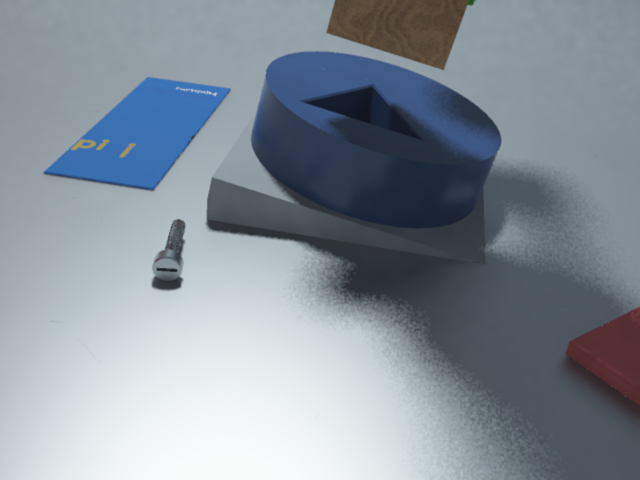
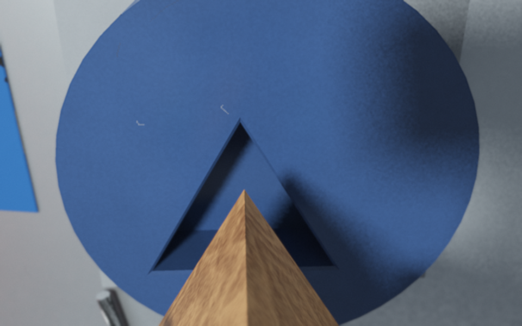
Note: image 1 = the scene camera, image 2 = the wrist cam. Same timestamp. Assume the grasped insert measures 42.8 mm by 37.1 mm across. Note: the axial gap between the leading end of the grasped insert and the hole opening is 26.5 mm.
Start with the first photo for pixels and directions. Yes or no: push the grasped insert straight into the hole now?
No. Move the grasped insert 1 mm to the left. Then slide it straight in.
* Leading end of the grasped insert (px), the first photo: [388, 41]
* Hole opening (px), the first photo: [365, 107]
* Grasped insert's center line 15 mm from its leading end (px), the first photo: [401, 1]
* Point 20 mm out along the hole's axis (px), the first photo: [381, 58]
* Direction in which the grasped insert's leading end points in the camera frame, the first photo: [-0.25, 0.82, 0.52]
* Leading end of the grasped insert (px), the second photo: [246, 300]
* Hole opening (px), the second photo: [242, 225]
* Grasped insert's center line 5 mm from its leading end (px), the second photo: [247, 318]
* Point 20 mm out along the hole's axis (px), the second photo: [243, 279]
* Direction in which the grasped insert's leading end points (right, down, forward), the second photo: [-0.04, -0.44, 0.90]
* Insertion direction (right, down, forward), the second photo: [-0.04, -0.45, 0.89]
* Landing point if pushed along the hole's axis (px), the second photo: [245, 225]
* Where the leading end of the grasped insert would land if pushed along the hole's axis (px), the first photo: [367, 108]
